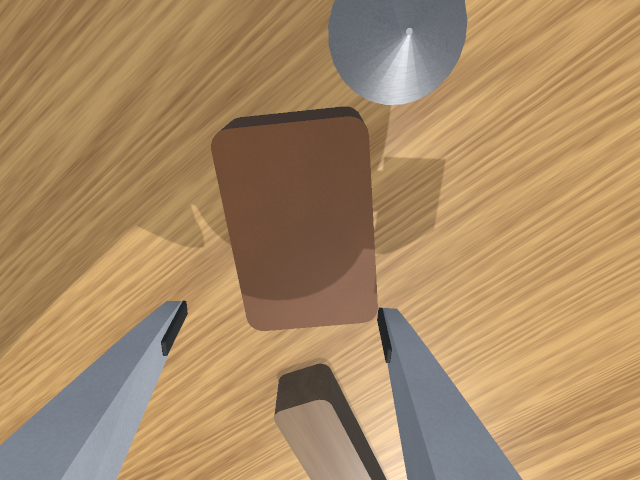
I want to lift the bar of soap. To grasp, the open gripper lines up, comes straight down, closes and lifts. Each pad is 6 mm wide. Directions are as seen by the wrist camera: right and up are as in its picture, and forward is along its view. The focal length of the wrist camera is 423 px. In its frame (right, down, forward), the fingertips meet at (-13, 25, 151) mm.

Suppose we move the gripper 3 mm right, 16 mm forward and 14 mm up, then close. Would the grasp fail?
No
